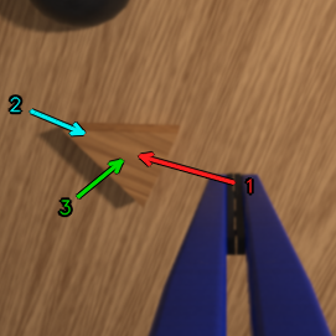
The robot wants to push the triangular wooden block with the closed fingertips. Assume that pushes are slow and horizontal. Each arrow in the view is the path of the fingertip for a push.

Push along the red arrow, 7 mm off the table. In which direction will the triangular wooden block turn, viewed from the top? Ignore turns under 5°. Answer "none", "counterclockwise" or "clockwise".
none
